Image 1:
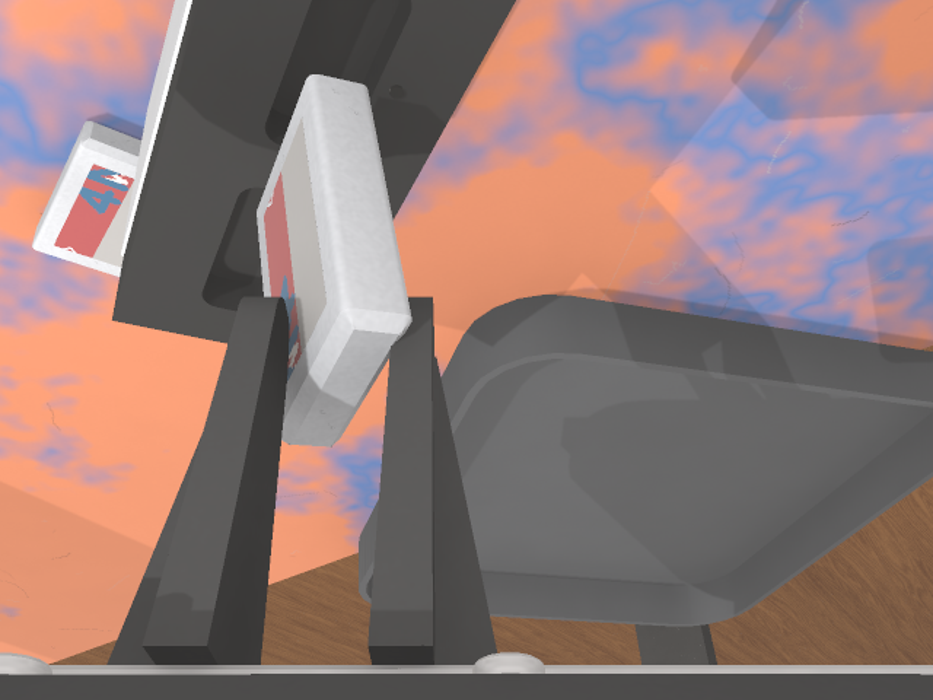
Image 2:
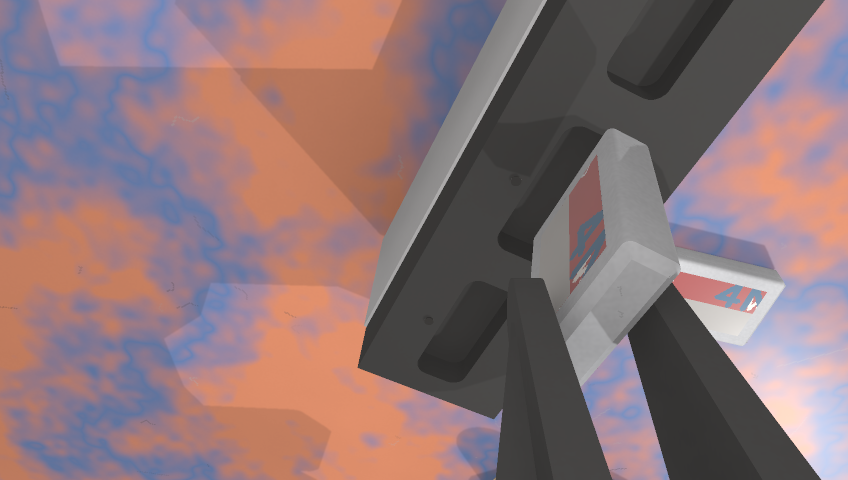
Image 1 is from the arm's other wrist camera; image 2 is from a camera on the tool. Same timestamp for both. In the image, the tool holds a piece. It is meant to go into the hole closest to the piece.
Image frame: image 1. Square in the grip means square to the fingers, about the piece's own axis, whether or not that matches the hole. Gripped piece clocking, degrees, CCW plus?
-24°

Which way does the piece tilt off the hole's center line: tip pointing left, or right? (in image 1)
Left

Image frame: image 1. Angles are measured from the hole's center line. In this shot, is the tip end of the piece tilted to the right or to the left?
It's tilted to the left.

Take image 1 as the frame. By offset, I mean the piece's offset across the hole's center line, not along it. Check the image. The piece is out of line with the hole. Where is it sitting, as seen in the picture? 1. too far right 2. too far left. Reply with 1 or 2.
2

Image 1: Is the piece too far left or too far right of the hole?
left

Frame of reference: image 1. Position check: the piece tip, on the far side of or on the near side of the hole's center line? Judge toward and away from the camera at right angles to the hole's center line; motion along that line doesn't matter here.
Far side

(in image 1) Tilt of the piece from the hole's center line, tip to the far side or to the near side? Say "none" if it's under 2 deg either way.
none

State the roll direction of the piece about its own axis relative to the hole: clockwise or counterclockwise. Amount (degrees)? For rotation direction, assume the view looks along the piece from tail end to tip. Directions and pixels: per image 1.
Counterclockwise, 1 deg
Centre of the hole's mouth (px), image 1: (334, 71)
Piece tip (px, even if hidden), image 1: (308, 147)
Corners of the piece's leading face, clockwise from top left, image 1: (314, 74), (355, 83), (302, 210), (265, 204)
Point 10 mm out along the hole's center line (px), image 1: (333, 122)
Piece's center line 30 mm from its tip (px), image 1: (332, 330)
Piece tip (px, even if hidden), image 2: (587, 193)
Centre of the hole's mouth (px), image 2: (556, 198)
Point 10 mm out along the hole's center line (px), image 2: (562, 226)
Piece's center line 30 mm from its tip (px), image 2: (594, 293)
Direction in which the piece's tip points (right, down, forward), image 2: [0.18, -0.51, 0.84]
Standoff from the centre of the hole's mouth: 8.0 mm
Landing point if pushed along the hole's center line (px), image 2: (581, 172)
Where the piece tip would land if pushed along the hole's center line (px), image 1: (309, 107)

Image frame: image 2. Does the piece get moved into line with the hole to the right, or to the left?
left

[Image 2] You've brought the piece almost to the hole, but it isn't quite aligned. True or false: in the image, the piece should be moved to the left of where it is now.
True
